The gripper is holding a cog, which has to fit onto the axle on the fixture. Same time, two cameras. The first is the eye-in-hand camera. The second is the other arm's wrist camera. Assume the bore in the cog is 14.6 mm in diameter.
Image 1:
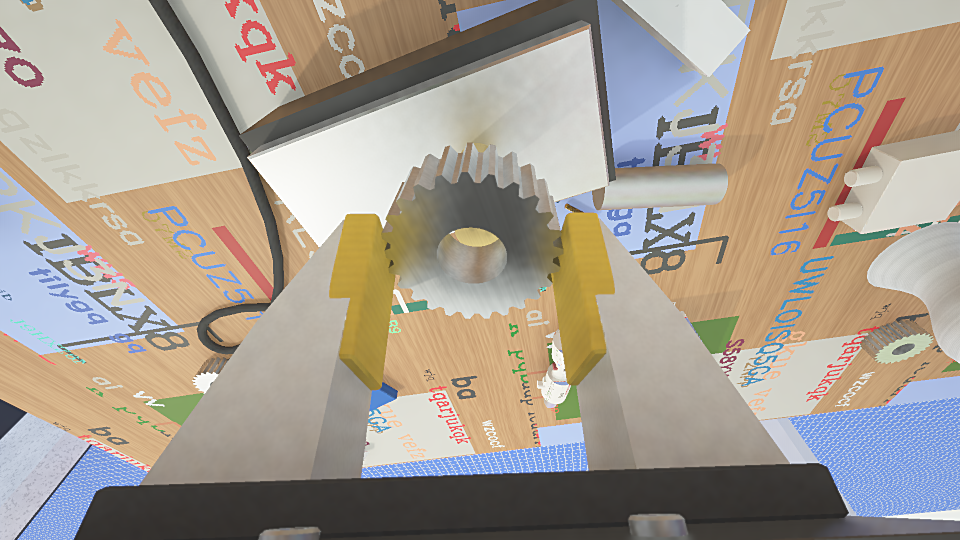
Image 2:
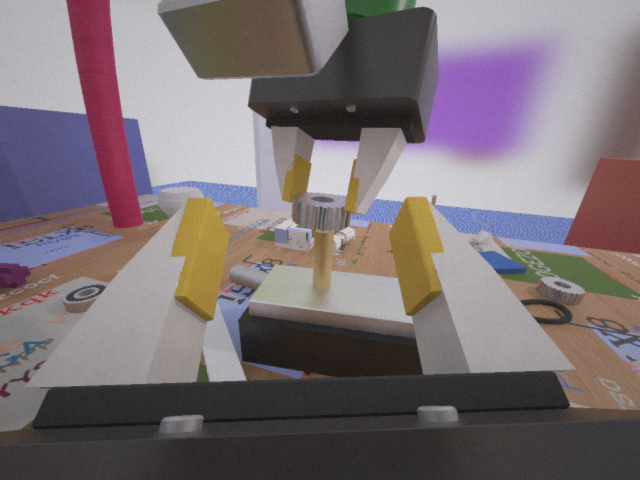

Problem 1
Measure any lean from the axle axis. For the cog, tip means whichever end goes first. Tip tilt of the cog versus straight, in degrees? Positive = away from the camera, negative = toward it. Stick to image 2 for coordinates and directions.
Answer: +2°
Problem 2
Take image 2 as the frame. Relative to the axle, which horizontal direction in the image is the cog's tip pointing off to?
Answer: Left
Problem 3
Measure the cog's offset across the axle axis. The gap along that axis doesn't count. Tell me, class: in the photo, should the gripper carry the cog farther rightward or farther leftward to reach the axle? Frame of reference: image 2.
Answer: It should carry it farther rightward.
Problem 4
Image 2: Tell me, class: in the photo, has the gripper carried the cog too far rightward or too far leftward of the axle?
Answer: It has carried it too far leftward.
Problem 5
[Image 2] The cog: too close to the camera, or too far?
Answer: Too close
